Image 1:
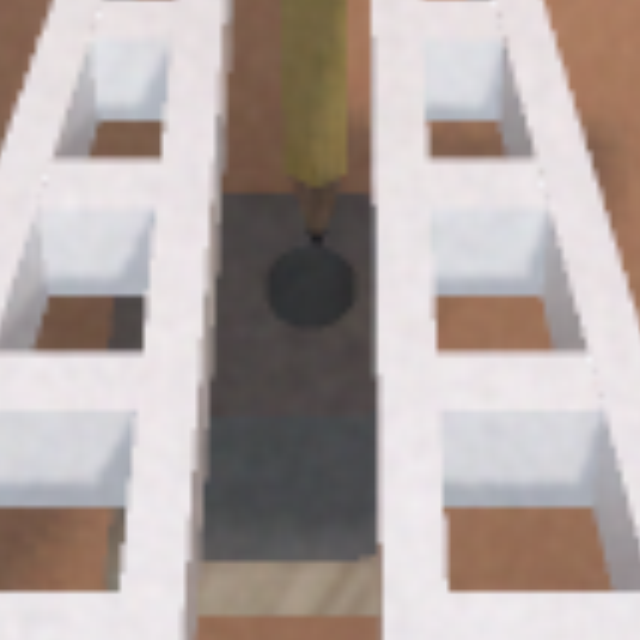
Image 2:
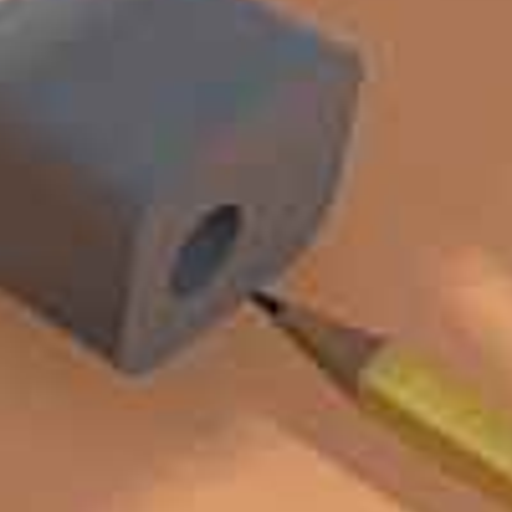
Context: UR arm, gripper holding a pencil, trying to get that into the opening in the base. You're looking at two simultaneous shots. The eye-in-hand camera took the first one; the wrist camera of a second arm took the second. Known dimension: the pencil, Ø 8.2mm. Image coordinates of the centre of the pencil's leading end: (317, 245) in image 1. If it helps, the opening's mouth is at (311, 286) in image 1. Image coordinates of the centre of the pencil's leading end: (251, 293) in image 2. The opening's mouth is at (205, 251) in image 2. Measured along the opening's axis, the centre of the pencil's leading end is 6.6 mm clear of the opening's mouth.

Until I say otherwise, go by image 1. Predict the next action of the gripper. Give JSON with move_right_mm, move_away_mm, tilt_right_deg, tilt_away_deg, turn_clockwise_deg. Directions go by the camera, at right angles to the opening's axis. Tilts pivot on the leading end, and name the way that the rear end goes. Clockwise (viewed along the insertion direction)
{"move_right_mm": -0.8, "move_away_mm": -0.6, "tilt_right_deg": 0, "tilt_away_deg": 0, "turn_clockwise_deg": 0}
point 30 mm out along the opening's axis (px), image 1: (309, 111)
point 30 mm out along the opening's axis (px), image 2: (454, 411)
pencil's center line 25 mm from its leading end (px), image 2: (462, 429)
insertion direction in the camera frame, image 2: [-0.72, -0.52, 0.46]
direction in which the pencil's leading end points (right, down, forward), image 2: [-0.72, -0.52, 0.45]
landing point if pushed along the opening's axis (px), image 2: (199, 260)
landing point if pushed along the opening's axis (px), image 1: (317, 282)

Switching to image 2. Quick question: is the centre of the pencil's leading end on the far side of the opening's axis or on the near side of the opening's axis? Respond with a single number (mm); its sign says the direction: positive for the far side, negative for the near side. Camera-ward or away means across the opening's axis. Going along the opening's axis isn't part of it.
0

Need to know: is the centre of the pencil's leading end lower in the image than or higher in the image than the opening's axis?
lower
